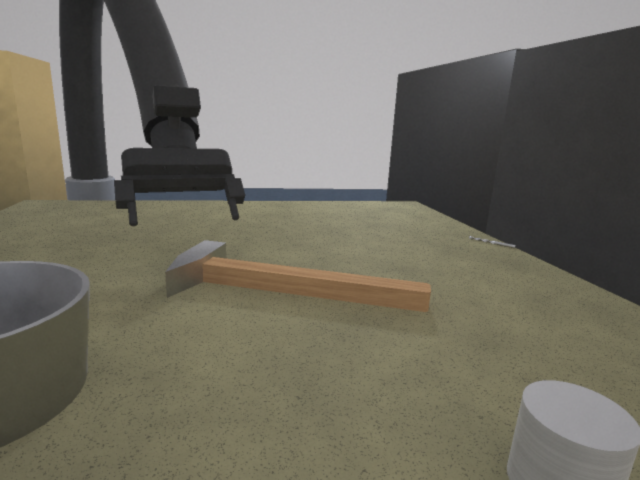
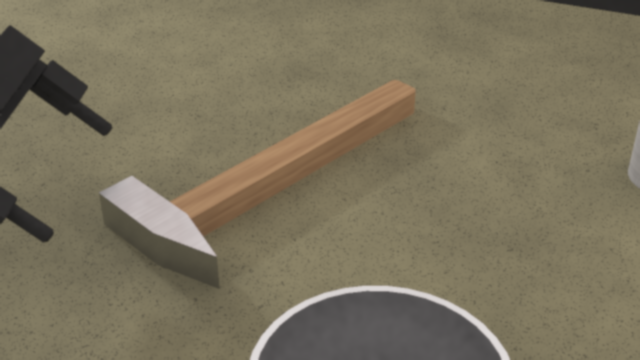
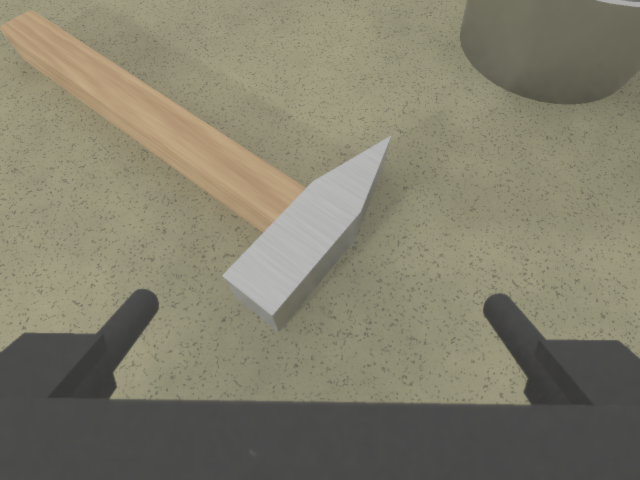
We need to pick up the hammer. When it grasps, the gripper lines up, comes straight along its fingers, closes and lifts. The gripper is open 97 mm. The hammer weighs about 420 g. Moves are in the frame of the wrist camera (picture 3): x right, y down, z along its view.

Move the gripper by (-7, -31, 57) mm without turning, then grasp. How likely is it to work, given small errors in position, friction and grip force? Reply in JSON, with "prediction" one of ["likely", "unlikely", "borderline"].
{"prediction": "borderline"}
